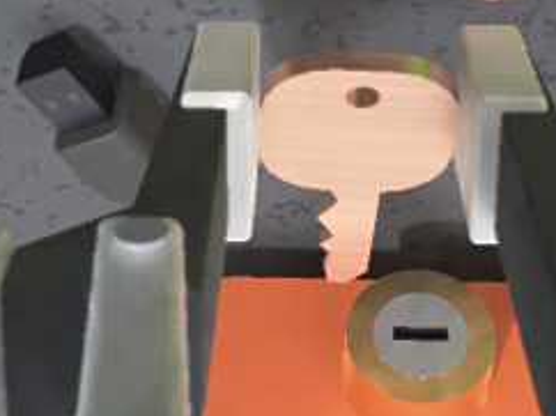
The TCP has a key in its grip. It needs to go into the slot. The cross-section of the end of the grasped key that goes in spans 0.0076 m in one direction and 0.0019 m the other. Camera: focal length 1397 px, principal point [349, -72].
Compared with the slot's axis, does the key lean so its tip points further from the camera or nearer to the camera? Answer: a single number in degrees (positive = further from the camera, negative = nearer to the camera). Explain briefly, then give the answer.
If it were straight, the key would be seen about 34° from end-on
It's seen about 31° from end-on
Its tail end leans 34 - 31 = 3° nearer to the camera, so its tip points further from the camera
So: 3
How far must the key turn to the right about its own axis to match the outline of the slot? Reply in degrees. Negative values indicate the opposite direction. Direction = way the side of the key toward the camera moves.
-1
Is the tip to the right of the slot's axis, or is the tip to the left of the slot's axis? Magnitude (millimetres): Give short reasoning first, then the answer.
Tip at [336, 275], slot at [420, 334]
Gap along the axis ≈ 13.5 mm
Pushed straight in, it lands at [334, 330]
Its miss has a component of 86.6 px to the left
Scale that way ≈ 7.05 px/mm
Offset = 86.6 / 7.05 = 12.3 mm
So: left, 12.3 mm
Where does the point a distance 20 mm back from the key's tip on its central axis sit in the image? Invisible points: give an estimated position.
[348, 191]
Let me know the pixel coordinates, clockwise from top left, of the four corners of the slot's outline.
[392, 326], [448, 327], [448, 341], [393, 340]
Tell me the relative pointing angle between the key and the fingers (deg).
62 degrees
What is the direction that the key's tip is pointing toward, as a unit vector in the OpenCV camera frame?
[-0.08, 0.71, 0.70]
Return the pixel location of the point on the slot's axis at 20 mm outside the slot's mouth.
[430, 251]
